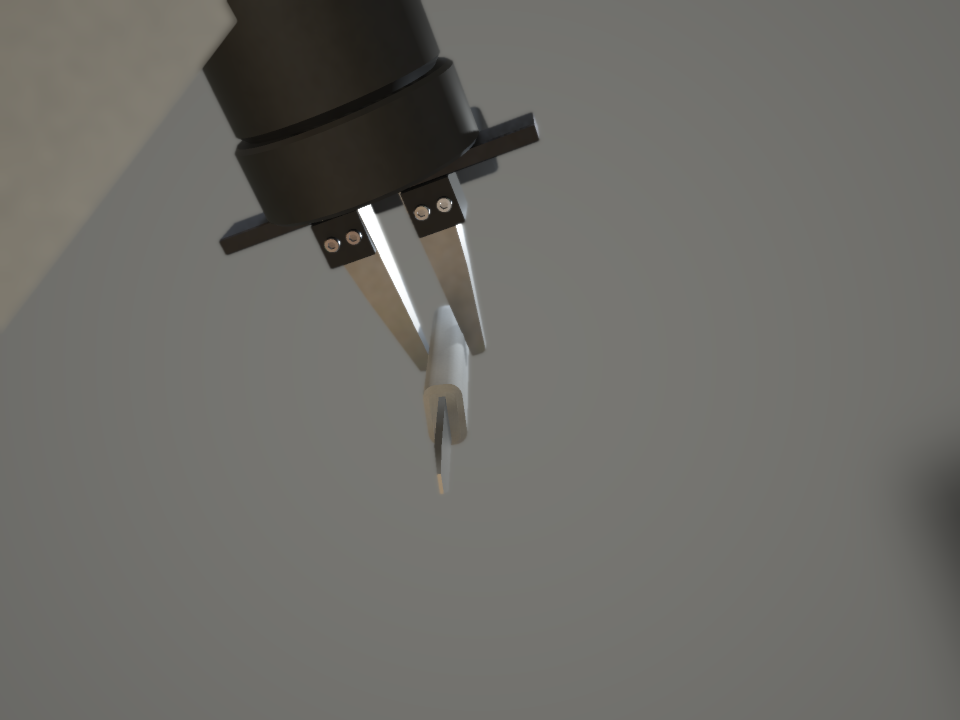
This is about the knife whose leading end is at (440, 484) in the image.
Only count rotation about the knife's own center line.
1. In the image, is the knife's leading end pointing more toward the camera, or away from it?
toward
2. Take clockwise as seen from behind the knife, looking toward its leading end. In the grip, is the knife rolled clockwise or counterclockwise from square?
counterclockwise
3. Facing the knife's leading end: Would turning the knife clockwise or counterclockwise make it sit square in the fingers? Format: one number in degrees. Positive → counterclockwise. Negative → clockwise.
14
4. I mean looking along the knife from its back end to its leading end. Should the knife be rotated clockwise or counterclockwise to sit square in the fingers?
clockwise
